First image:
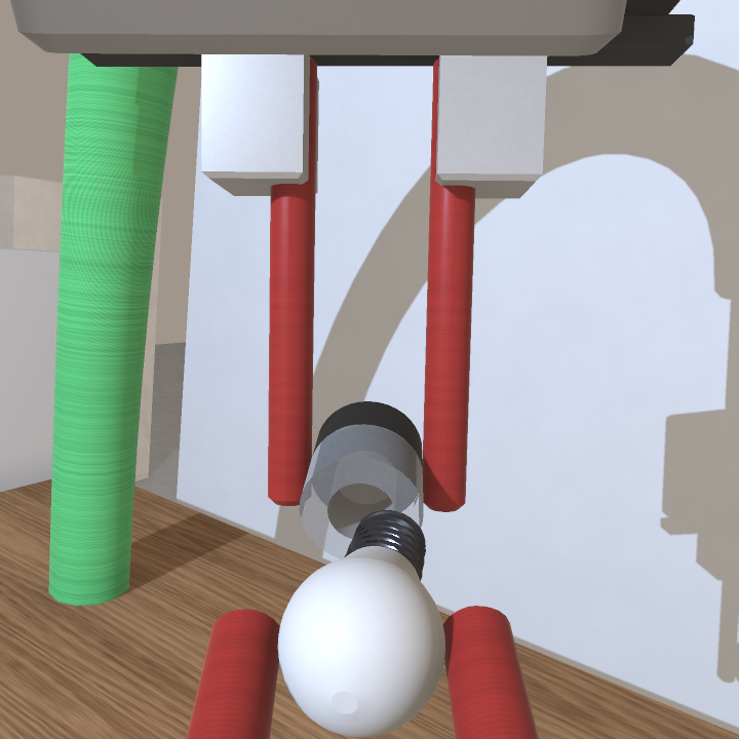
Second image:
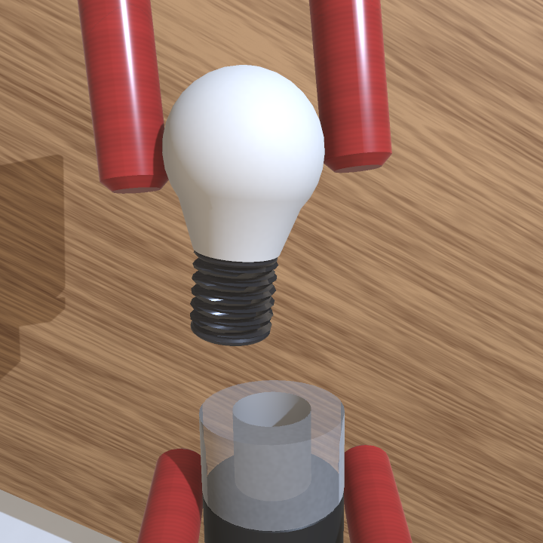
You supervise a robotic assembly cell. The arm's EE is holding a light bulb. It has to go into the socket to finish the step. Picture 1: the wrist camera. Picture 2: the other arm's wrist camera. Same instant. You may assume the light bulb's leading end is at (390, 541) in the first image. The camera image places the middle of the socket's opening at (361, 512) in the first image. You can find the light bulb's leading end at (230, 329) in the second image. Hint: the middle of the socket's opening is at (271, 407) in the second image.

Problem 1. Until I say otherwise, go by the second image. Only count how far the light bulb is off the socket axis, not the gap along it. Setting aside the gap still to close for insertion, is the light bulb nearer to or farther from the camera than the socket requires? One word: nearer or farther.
nearer
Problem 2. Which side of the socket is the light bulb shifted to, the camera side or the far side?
The camera side, 4.2 mm.
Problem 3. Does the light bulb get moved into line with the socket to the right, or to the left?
right
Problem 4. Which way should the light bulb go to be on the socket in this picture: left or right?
right
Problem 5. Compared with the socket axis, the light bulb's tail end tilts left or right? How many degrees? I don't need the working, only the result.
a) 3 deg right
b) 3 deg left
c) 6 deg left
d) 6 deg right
d
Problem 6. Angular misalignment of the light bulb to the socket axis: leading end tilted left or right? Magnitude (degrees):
Left, 6 deg
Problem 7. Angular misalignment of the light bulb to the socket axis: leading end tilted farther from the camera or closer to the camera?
Farther
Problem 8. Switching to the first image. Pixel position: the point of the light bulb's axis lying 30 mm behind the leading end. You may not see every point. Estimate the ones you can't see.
(354, 668)
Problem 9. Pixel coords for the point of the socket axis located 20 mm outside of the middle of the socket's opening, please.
(351, 586)
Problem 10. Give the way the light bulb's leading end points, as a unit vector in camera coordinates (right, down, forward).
[0.17, -0.25, 0.95]
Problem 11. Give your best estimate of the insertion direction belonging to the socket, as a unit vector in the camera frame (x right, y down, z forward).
[0.06, -0.38, 0.92]
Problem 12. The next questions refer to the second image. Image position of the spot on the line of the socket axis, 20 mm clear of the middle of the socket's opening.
(269, 284)
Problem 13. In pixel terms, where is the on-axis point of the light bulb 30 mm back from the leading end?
(247, 112)
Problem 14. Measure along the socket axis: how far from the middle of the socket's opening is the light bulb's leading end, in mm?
14.3 mm
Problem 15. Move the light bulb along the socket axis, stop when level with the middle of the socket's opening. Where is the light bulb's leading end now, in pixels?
(233, 421)
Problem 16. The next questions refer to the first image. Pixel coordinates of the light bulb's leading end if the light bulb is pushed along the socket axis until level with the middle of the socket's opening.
(392, 492)
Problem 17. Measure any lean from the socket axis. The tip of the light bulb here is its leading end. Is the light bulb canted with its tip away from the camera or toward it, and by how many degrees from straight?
Tip away from the camera, 7°
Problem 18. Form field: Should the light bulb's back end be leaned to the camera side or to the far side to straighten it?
The back end should be leaned 7° to the far side.
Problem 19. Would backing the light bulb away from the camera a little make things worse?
No
